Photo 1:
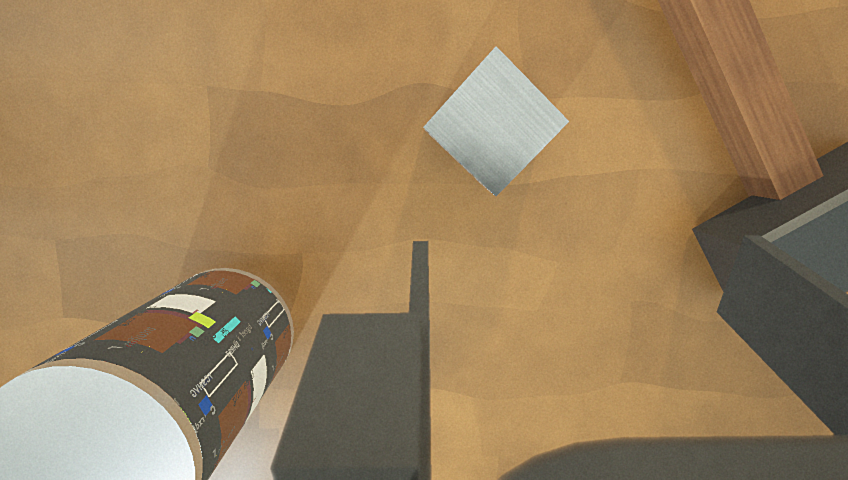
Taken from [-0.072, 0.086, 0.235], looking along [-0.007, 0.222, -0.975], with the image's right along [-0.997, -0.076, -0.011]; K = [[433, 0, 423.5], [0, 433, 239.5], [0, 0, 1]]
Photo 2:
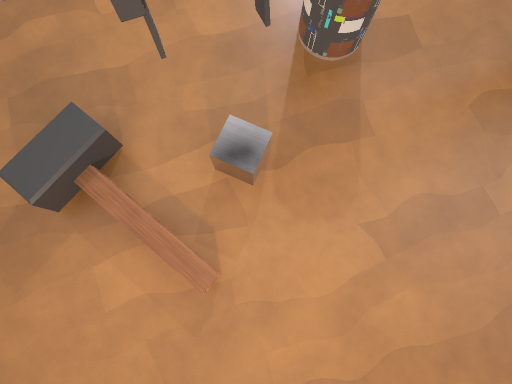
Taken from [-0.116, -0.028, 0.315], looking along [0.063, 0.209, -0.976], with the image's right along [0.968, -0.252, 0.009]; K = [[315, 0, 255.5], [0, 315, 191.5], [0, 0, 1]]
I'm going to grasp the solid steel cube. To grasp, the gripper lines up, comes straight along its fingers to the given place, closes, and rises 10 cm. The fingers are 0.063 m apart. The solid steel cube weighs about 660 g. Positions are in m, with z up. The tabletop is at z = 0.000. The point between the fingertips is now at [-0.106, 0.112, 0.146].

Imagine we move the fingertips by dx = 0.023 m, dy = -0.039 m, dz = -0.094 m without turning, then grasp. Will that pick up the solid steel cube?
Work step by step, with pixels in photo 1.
Open fingertips: [380, 110] and [536, 106]
Their height above the table: 0.052 m
Way in: clear.
Between the pads: nothing. They close 0.006 m short of it.
Answer: No
